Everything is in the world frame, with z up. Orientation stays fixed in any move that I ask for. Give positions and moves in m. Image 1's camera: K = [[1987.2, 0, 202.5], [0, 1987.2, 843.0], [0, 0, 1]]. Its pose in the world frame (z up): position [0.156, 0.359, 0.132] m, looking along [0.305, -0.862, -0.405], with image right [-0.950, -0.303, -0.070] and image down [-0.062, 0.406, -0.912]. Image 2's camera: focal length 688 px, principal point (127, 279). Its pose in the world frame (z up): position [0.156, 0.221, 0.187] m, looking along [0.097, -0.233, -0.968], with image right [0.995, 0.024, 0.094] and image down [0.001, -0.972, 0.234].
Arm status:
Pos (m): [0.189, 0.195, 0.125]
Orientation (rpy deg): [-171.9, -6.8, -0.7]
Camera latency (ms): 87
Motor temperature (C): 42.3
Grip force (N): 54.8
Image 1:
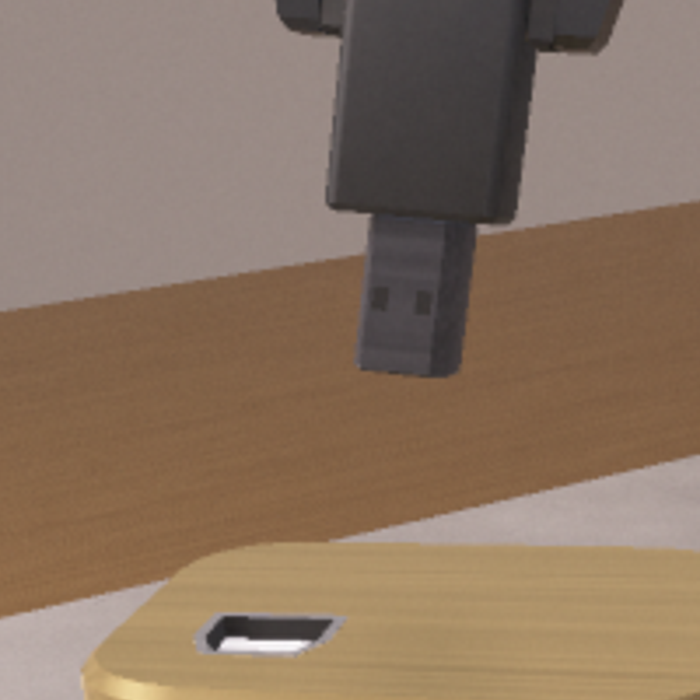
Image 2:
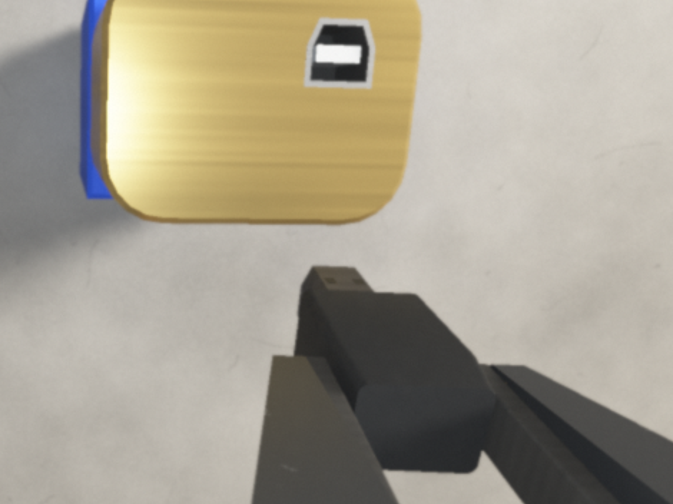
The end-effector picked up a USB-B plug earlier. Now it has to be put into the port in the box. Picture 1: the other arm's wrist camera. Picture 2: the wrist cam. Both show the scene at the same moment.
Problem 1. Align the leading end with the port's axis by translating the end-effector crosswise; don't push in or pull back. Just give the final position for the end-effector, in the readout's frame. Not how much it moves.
[0.192, 0.227, 0.125]
